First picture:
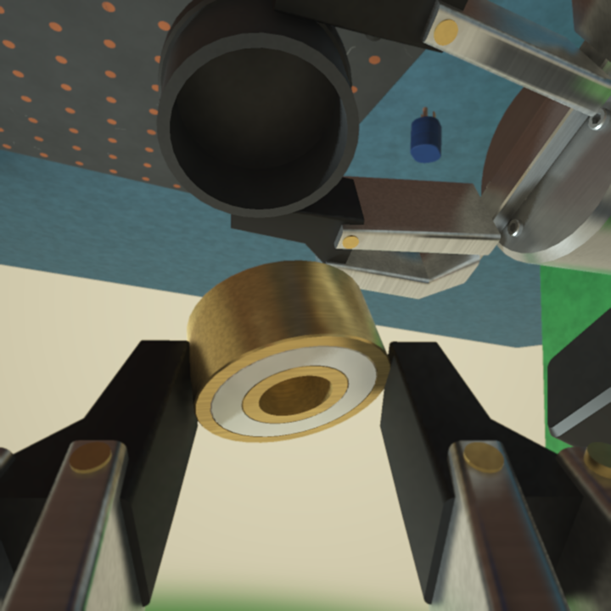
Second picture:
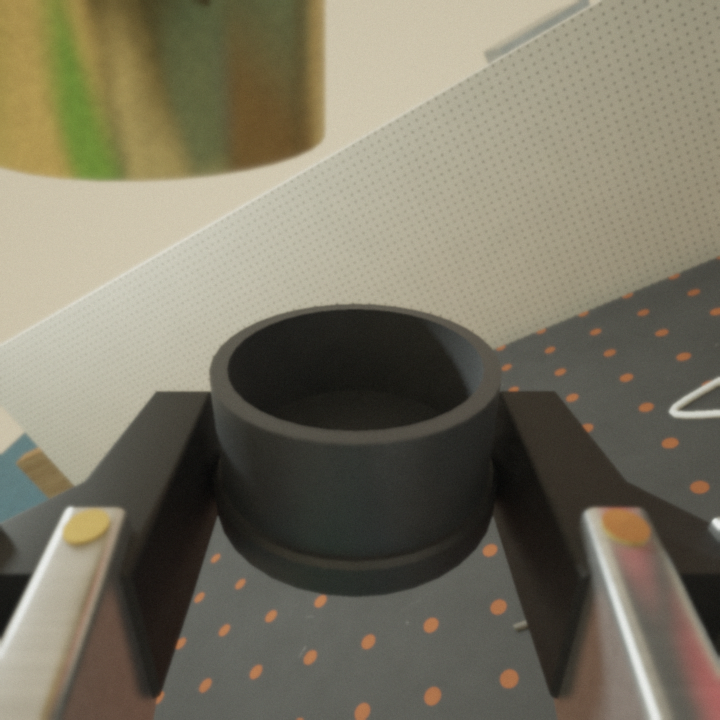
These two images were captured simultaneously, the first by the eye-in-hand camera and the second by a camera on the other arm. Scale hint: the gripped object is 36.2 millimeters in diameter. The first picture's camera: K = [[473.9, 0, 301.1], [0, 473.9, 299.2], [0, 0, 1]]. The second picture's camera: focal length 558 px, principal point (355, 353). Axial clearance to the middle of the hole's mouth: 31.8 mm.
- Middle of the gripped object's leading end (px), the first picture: (278, 324)
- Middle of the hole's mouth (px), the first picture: (260, 140)
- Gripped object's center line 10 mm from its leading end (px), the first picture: (288, 366)
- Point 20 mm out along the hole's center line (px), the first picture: (265, 199)
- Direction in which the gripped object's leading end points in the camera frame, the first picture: [-0.23, -0.75, 0.63]
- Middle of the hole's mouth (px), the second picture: (355, 357)
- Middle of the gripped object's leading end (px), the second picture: (161, 129)
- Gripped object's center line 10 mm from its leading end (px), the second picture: (144, 24)
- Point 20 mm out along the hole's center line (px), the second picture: (355, 221)
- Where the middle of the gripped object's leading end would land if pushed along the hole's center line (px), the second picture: (198, 380)
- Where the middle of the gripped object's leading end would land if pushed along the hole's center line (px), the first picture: (269, 221)
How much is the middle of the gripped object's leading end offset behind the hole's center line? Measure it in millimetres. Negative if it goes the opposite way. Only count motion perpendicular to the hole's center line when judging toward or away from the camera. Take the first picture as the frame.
+22
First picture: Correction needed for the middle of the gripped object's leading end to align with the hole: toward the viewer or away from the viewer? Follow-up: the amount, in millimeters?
22 mm toward
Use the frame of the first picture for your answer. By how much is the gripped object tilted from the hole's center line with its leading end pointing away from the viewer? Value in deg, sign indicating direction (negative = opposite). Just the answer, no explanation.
0
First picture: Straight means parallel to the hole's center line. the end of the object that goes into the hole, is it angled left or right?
left
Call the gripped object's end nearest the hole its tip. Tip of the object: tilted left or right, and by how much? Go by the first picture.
Left by 8°
